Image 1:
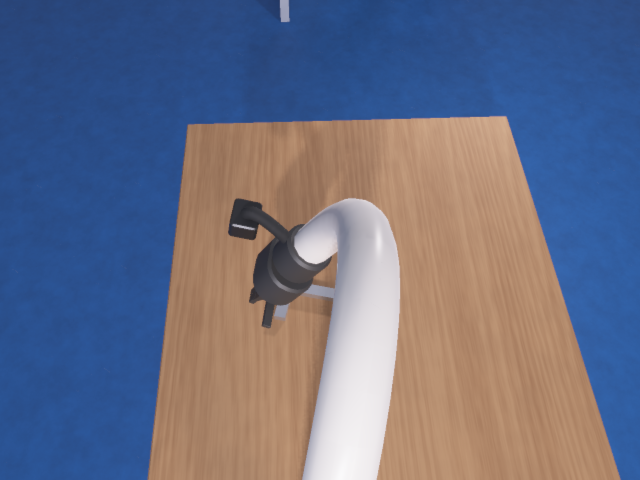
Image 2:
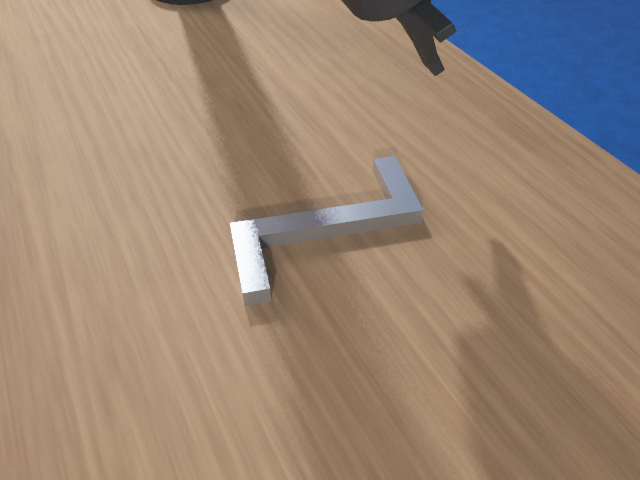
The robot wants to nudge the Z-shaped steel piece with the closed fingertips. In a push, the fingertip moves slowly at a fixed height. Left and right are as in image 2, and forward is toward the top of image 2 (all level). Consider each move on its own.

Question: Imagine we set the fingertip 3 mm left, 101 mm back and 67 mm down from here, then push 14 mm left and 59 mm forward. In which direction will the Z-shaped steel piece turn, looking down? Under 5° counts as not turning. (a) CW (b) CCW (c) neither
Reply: b

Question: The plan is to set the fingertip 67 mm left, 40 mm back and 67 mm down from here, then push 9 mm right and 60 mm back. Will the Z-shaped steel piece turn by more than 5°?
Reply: Yes

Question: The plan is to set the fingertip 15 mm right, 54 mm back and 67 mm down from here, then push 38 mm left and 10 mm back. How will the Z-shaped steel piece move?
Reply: It slides along with almost no turn.

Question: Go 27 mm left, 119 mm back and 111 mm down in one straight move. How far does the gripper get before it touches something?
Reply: About 88 mm

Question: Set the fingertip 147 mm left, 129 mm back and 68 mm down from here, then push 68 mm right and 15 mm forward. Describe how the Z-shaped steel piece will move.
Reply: It slides, and turns counterclockwise by about 15° (seen from above).

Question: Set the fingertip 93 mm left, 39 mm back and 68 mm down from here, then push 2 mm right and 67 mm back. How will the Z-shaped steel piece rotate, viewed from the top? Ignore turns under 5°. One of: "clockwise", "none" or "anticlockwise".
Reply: anticlockwise

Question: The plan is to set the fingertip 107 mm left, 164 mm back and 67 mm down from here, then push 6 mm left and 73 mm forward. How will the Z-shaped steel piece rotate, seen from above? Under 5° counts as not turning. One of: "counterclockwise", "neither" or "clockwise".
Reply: clockwise

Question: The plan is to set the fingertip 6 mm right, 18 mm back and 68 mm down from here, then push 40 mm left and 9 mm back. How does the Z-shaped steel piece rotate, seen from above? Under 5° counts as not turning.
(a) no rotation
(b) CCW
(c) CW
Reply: b

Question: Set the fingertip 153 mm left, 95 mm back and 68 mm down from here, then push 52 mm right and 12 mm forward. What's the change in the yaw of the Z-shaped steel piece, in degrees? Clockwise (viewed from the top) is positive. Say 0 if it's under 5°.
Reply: 0

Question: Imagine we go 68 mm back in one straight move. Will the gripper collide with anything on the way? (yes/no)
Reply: no

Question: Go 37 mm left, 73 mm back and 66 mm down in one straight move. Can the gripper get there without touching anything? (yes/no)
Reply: no

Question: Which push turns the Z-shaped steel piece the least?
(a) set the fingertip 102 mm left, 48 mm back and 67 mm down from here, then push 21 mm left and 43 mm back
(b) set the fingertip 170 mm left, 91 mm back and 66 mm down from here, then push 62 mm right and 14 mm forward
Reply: (b)

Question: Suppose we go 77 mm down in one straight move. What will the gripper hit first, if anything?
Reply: The table
